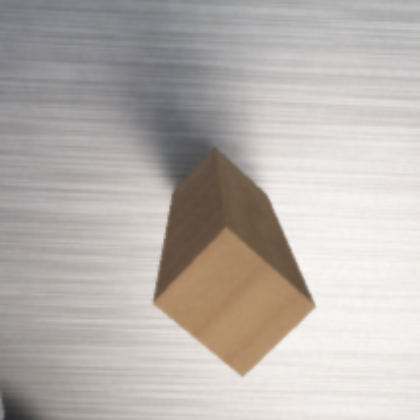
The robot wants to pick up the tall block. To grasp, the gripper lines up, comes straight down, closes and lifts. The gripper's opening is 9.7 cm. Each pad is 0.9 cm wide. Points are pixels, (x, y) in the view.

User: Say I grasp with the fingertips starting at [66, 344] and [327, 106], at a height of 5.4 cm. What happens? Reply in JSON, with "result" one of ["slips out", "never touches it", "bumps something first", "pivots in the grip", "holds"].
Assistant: {"result": "holds"}
